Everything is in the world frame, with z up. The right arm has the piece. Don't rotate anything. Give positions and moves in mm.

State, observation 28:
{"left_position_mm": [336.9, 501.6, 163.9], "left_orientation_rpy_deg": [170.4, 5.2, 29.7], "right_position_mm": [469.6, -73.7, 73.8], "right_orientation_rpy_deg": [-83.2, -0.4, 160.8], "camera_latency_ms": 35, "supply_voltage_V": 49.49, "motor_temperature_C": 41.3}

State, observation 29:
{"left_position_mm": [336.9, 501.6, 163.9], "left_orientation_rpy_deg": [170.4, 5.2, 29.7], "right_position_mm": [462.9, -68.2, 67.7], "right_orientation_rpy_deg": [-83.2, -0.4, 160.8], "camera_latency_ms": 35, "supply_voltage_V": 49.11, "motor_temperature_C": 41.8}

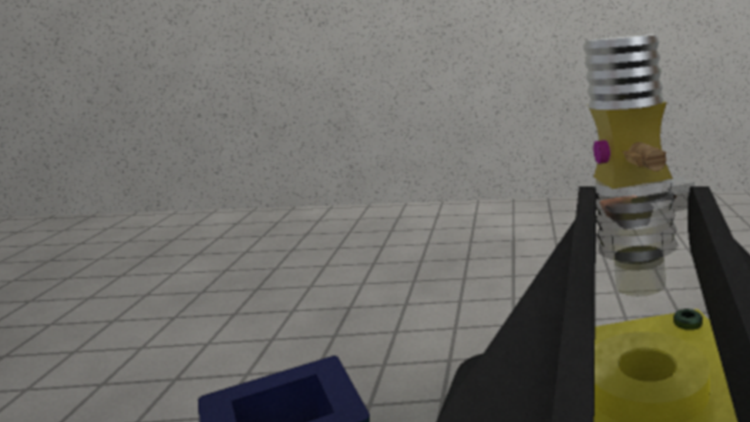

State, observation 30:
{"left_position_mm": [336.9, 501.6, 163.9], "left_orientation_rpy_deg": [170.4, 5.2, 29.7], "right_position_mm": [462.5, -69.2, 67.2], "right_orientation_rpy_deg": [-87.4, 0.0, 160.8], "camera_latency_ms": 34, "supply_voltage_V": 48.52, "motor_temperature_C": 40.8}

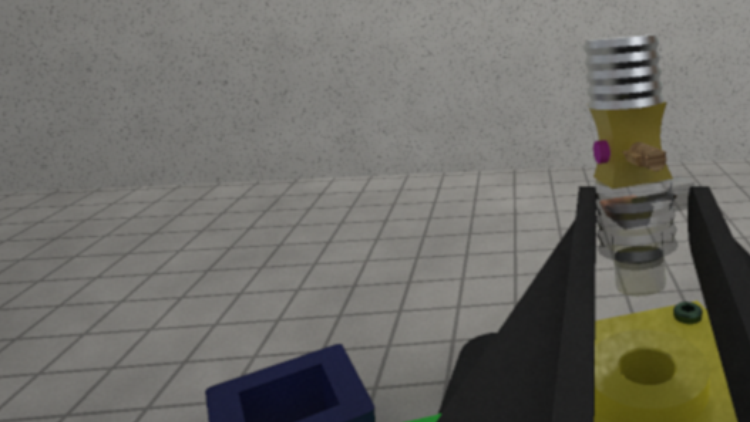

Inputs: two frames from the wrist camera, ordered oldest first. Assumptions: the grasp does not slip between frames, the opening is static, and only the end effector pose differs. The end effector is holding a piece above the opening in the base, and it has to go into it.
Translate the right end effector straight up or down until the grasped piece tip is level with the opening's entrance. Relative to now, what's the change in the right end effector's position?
[0.0, 0.0, -10.5]
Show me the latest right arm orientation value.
[-87.4, 0.0, 160.8]
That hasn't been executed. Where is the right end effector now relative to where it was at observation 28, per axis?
[-7.1, 4.5, -6.6]
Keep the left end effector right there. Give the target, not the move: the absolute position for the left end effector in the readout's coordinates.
[336.9, 501.6, 163.9]
